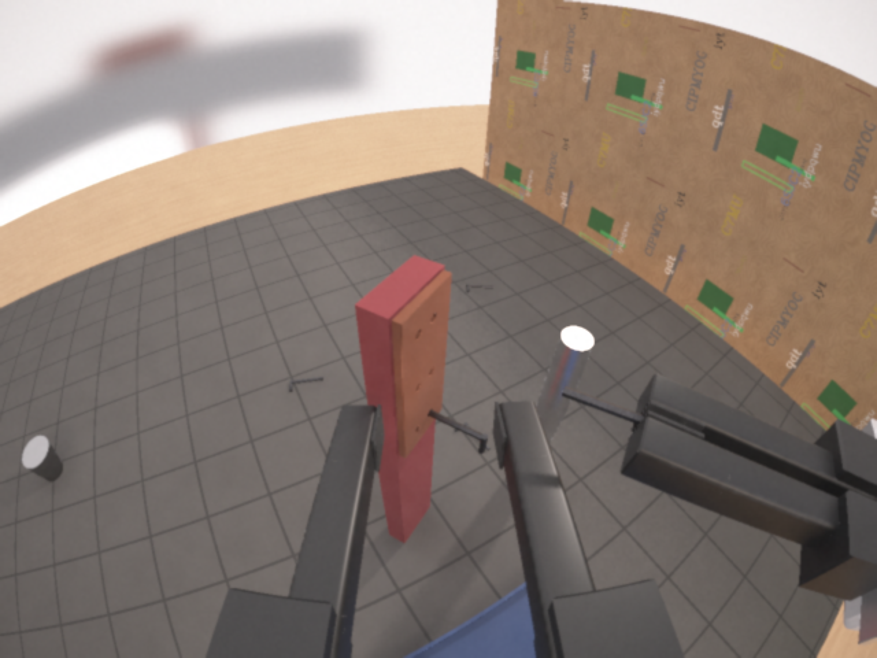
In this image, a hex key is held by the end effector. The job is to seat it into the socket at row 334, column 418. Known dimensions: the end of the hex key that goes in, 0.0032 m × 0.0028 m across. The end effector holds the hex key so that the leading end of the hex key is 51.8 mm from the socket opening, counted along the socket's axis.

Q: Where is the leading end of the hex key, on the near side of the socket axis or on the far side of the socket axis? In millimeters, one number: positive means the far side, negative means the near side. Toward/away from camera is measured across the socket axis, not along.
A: -7.5
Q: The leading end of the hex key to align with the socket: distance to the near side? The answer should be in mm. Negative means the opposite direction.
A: -7.5
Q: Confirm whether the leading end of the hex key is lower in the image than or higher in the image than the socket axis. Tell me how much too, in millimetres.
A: 1.0 mm higher
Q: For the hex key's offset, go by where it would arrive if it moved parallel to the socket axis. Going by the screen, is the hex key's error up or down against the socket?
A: The error is up on the screen.
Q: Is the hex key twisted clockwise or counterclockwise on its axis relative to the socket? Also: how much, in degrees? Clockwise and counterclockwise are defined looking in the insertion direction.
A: Hard to tell from this view: probably between 19.0 degrees clockwise and 39.0 degrees counterclockwise. I'd look again from closer, or from another side.
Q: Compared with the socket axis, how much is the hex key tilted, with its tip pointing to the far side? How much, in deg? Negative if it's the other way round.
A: -1.8
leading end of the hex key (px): (563, 390)
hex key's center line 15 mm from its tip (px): (610, 408)
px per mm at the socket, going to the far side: 1.1
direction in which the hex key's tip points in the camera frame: [-0.89, -0.33, 0.33]
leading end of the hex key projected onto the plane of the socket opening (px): (411, 328)
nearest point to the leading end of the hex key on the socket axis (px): (562, 394)
